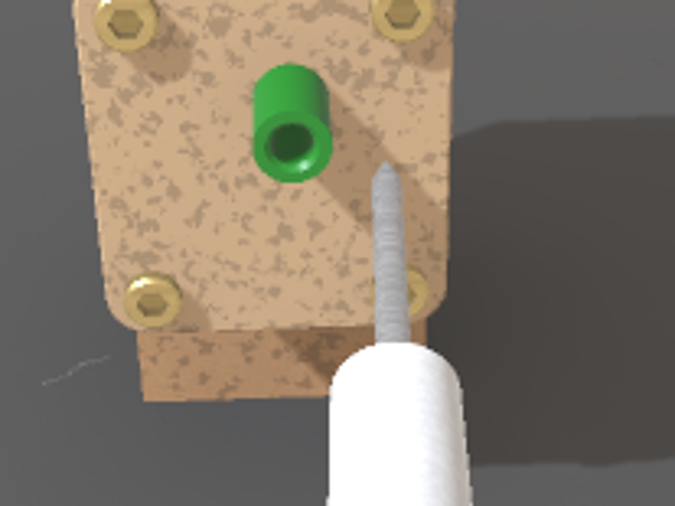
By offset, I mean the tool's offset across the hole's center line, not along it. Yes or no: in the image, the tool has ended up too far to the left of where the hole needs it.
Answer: No
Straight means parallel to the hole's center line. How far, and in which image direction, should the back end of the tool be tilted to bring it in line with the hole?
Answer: 3° to the right
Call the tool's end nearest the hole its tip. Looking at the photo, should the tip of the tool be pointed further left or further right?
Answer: It should be pointed further left.
